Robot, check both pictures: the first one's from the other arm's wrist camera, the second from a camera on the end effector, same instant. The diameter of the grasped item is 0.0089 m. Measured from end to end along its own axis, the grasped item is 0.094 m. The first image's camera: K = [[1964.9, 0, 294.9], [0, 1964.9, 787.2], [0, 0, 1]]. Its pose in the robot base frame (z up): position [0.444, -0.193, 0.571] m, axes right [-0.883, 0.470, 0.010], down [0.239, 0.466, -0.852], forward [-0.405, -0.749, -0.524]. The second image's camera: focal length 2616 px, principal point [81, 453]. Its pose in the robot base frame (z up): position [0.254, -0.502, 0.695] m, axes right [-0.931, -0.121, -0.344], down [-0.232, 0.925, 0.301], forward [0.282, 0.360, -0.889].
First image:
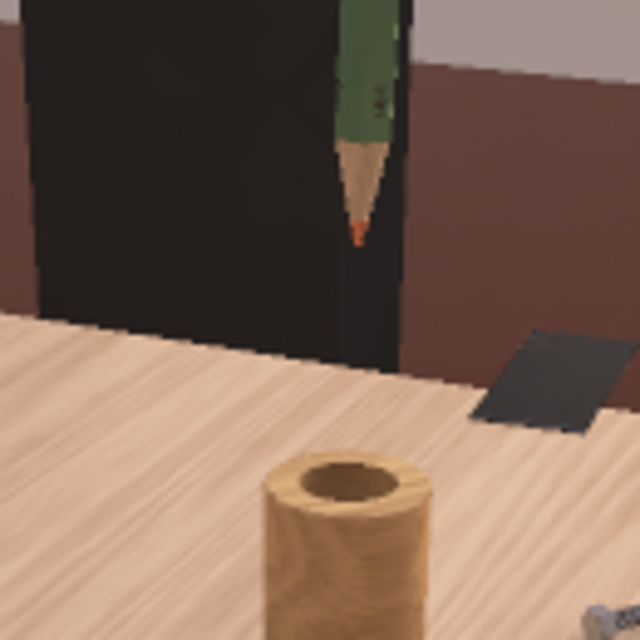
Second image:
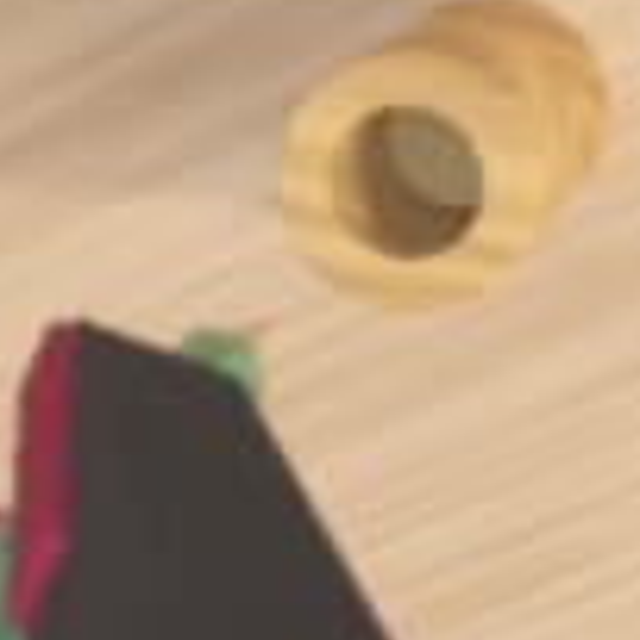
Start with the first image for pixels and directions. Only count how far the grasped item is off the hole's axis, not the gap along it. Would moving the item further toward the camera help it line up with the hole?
No
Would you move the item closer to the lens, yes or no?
No
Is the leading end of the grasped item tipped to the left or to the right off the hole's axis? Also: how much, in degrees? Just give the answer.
Left, 2°
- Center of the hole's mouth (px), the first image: [348, 481]
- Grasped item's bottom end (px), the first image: [357, 245]
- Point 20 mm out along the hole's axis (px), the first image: [351, 356]
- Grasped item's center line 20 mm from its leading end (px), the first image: [365, 99]
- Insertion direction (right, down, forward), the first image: [-0.01, 0.85, 0.52]
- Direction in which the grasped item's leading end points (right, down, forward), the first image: [-0.04, 0.85, 0.52]
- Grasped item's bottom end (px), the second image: [264, 326]
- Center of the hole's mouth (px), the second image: [405, 183]
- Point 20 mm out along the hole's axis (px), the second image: [353, 229]
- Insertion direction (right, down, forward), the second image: [0.34, -0.30, 0.89]
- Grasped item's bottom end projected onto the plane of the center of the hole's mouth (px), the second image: [375, 226]
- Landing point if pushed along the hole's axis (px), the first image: [350, 495]
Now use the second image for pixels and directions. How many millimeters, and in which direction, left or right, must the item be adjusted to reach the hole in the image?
2.8 mm, right
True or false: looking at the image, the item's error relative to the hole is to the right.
False
